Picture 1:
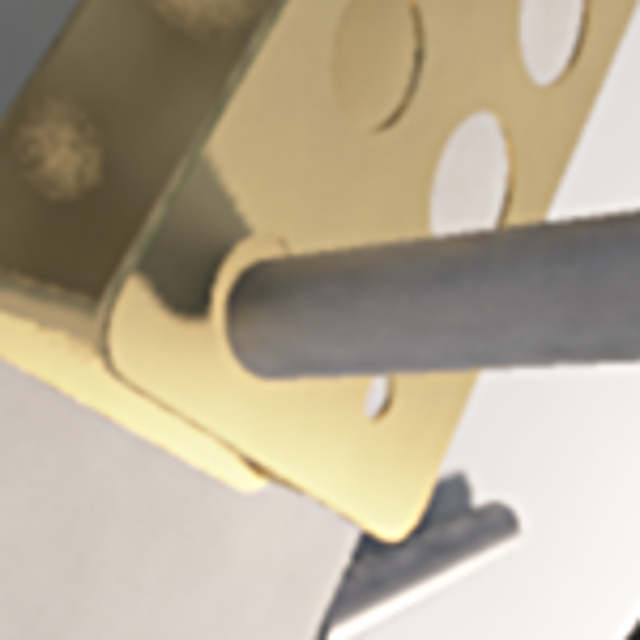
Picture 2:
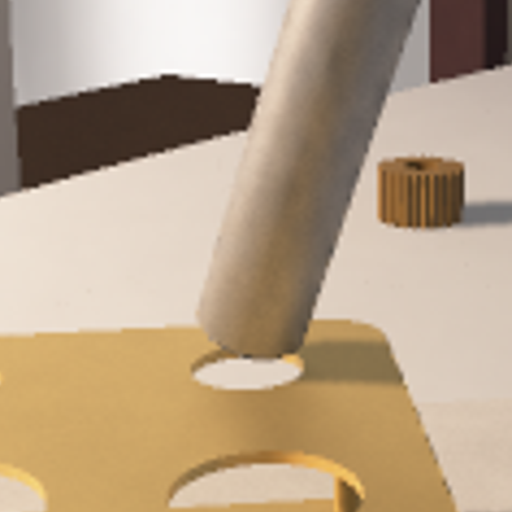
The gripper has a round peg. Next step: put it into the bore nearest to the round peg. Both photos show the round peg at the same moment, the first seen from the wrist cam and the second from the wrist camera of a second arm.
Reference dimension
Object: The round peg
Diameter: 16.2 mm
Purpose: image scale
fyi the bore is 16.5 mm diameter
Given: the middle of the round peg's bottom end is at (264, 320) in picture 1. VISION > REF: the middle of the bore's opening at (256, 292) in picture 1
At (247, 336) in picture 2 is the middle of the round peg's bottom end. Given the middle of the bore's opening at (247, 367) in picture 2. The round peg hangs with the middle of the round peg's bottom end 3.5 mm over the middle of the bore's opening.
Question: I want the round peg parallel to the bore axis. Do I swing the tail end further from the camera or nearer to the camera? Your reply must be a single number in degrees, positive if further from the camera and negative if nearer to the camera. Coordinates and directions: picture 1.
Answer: 13.5

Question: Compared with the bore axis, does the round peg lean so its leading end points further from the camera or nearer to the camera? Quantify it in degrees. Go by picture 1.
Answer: 13.5° further

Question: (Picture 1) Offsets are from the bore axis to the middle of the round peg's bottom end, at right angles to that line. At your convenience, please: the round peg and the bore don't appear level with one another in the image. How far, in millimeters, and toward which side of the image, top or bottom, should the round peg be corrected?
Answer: Toward the top, 3 mm

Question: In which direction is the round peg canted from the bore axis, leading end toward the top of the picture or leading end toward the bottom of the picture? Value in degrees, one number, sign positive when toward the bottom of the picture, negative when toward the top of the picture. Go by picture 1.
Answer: 14.2

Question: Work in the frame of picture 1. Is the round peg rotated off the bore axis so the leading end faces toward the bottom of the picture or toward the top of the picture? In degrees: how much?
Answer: 14.2° down

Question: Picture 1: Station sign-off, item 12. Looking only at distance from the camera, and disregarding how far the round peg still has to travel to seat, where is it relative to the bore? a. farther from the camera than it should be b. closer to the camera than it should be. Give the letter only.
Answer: b

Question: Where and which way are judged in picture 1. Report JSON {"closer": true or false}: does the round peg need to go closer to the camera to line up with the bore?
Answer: {"closer": false}
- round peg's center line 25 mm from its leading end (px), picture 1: (407, 307)
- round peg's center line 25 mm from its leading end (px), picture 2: (295, 182)
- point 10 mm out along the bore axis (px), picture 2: (245, 300)
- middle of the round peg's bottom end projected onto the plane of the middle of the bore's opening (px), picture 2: (247, 358)
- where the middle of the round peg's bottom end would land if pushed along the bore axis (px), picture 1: (243, 314)
